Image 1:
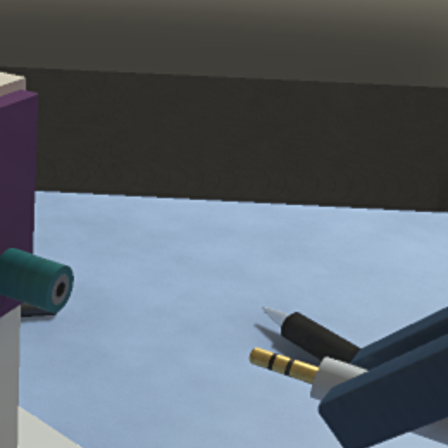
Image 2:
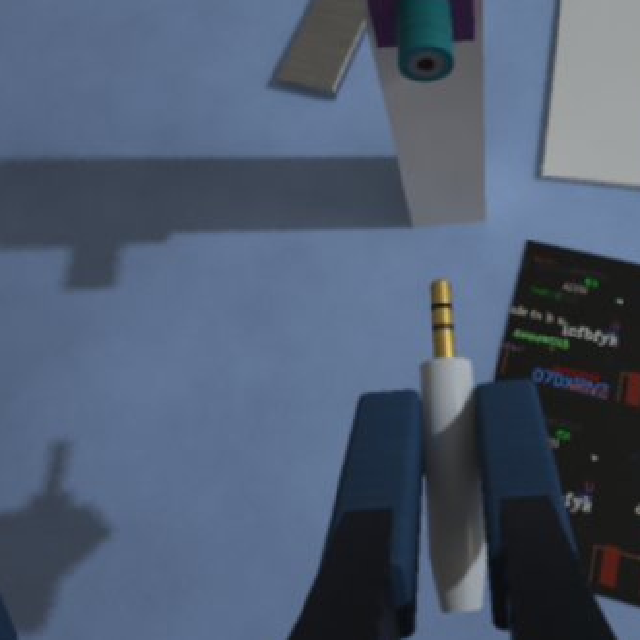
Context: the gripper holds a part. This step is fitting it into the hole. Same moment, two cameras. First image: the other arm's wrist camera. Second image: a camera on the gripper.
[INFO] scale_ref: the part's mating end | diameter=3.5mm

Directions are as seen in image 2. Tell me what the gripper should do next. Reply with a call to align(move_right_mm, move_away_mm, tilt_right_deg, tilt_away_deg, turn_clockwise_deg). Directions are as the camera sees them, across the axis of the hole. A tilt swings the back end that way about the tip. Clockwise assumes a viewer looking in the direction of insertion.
align(0.0, 0.1, 0, 0, 0)
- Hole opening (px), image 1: (60, 289)
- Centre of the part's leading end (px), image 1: (251, 354)
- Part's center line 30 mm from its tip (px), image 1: (403, 405)
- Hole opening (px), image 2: (426, 64)
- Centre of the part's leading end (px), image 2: (439, 282)
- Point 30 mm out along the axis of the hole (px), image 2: (434, 197)
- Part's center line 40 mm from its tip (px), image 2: (457, 545)
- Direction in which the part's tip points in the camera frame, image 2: [-0.07, -0.89, 0.45]
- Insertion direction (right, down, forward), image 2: [-0.07, -0.89, 0.45]
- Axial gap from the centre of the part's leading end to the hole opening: 46.3 mm
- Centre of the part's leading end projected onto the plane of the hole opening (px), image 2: (425, 64)
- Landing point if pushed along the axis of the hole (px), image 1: (60, 289)
